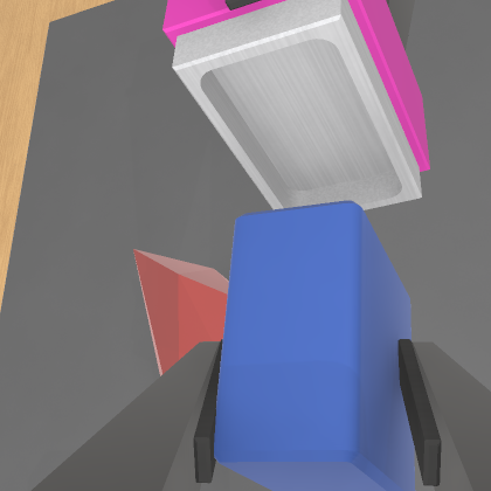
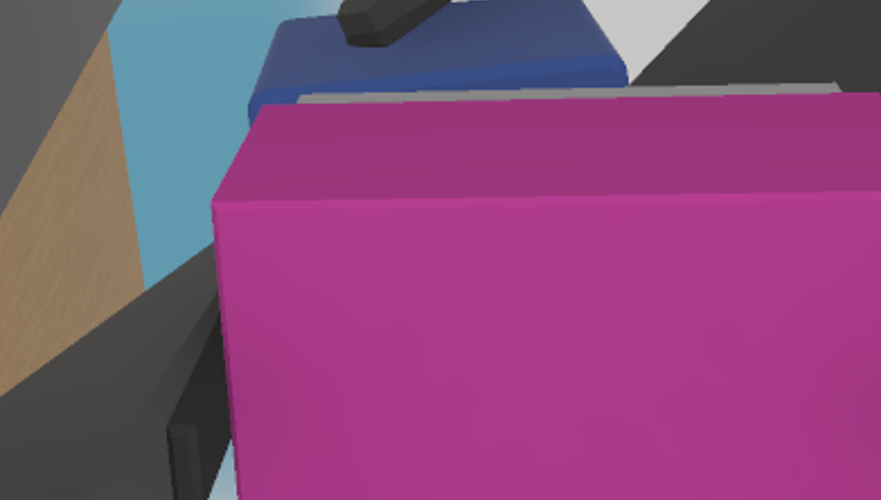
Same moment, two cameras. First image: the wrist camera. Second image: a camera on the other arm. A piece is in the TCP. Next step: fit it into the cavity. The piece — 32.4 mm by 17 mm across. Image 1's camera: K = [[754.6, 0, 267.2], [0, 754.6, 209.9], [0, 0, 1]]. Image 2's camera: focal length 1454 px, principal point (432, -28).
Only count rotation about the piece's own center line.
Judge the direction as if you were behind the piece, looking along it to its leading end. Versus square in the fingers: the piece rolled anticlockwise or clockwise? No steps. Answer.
anticlockwise

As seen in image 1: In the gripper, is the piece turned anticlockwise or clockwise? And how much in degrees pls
17.6° anticlockwise

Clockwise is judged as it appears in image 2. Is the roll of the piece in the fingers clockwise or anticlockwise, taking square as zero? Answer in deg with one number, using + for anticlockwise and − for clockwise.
-17.6

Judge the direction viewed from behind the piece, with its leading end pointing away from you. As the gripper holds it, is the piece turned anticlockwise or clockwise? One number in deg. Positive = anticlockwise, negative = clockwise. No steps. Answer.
17.6
